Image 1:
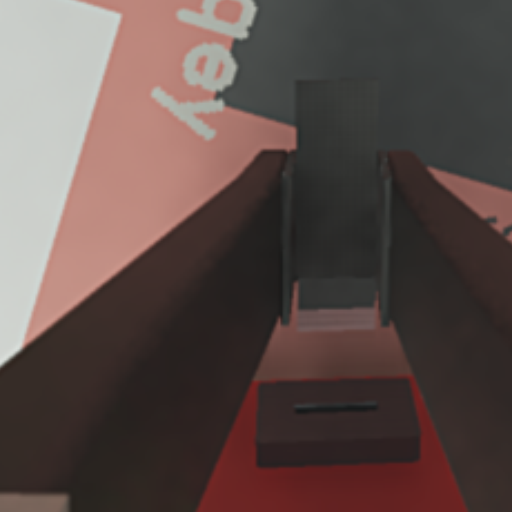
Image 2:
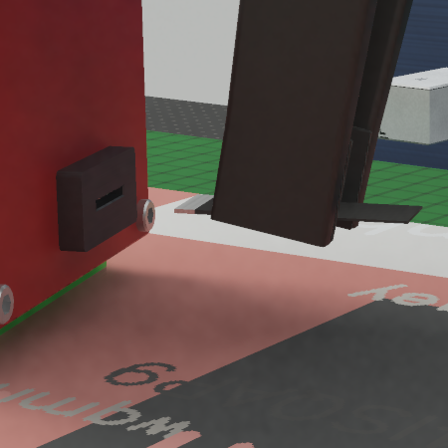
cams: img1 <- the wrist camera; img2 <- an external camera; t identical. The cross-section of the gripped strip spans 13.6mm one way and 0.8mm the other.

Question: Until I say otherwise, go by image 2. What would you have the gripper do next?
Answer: It's lined up and straight, so slide it straight in.
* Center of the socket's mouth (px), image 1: (336, 407)
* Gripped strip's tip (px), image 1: (336, 328)
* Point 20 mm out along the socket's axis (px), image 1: (336, 305)
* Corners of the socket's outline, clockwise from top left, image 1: (295, 406), (376, 403), (377, 409), (295, 412)
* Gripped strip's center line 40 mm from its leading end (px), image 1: (336, 110)
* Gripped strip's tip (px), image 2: (185, 203)
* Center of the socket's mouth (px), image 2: (110, 197)
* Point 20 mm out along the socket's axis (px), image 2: (209, 202)
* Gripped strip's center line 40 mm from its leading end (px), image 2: (388, 213)
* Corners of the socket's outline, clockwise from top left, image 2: (96, 201), (123, 186), (124, 194), (96, 210)
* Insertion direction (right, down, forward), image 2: [-0.98, -0.05, 0.18]
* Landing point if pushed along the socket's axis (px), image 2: (110, 199)
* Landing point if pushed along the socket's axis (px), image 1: (335, 406)
